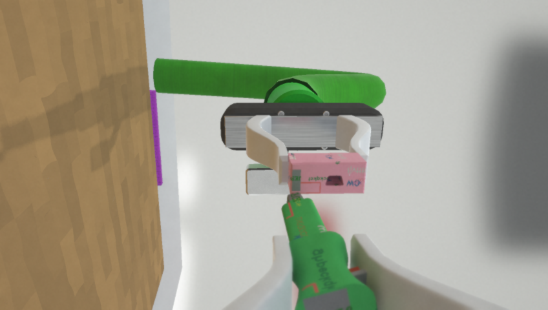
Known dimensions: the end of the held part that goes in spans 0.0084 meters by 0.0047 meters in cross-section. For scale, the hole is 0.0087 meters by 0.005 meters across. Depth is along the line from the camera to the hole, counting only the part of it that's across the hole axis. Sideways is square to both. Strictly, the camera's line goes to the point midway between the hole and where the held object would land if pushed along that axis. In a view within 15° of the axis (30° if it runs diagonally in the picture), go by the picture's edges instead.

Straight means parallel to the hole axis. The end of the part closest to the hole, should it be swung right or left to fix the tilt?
It should be swung right.
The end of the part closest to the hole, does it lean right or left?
It leans left.
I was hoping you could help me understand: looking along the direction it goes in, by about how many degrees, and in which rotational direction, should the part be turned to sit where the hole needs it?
14° clockwise
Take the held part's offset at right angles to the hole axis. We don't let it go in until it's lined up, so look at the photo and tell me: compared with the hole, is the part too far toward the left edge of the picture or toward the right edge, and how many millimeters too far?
Toward the left edge, 20 mm
